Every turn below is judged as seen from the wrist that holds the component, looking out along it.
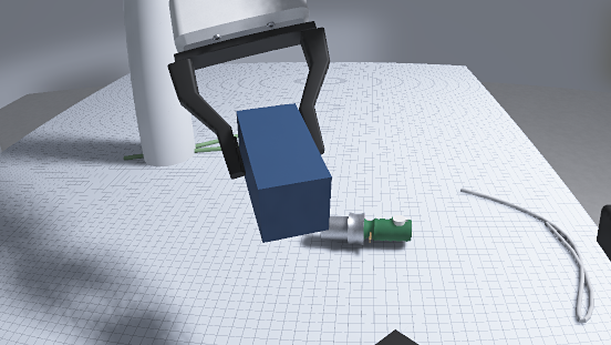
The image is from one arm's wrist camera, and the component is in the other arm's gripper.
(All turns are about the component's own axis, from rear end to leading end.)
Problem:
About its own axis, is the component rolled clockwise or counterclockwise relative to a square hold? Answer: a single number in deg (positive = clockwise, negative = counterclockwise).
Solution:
-8

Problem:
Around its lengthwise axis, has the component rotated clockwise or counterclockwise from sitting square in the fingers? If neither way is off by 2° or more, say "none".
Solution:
counterclockwise
